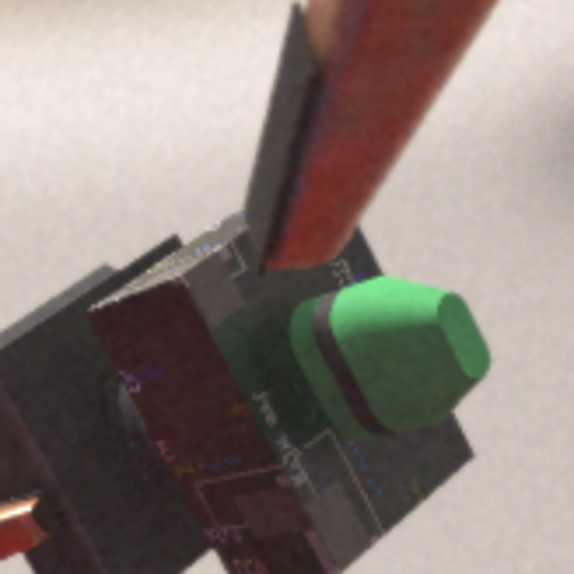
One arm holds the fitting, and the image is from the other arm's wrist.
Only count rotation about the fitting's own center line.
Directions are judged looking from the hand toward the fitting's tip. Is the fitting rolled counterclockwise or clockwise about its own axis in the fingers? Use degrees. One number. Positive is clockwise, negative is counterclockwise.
-7
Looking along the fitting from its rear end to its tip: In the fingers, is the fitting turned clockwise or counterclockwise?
Counterclockwise
